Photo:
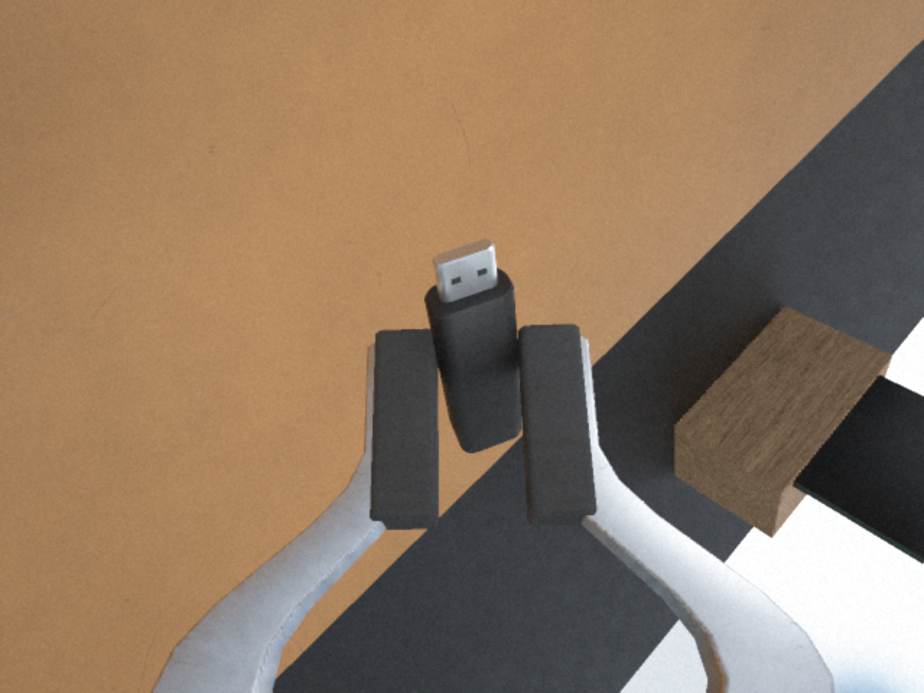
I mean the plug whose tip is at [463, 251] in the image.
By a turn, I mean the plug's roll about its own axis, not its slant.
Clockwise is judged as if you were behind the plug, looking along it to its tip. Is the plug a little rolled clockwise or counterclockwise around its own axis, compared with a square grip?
clockwise
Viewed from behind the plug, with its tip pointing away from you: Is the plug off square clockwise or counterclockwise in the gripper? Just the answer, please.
clockwise
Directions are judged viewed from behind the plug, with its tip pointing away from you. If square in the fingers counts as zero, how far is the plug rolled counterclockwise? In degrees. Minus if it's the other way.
-20
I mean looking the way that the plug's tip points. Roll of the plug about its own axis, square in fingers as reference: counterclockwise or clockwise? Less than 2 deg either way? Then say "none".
clockwise
